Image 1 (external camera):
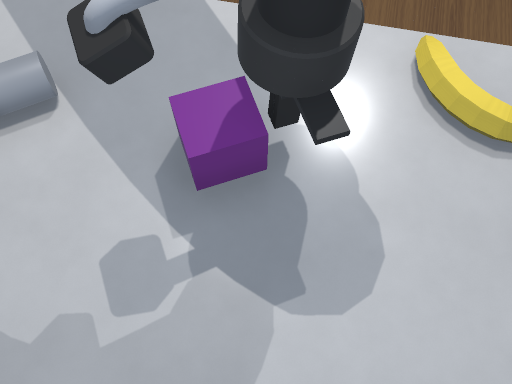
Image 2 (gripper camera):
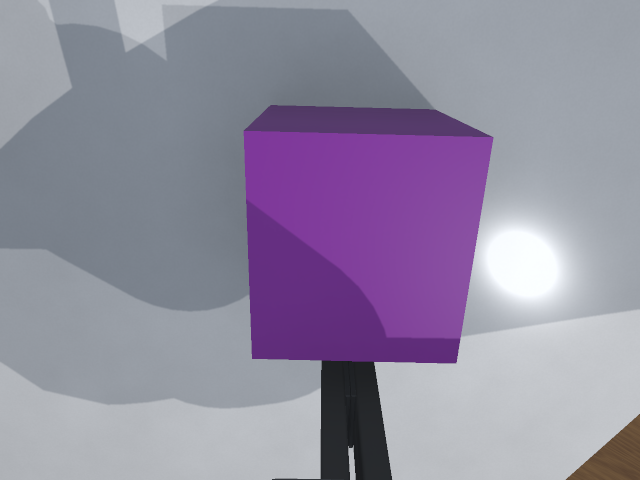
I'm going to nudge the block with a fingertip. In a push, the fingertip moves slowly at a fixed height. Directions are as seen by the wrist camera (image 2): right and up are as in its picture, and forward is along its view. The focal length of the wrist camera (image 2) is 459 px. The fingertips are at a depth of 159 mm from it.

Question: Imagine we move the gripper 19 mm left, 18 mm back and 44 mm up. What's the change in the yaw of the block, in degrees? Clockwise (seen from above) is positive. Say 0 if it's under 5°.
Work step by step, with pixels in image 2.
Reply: The push goes from [345, 361] to [286, 232].
In image 2, it goes mostly up.
The center of mass is at [353, 220].
The push's line passes left of the center of mass.
Pushing up, left of the center of mass, turns it clockwise.
Answer: 29

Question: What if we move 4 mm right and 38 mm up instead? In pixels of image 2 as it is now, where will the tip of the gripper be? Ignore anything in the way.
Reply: [357, 252]
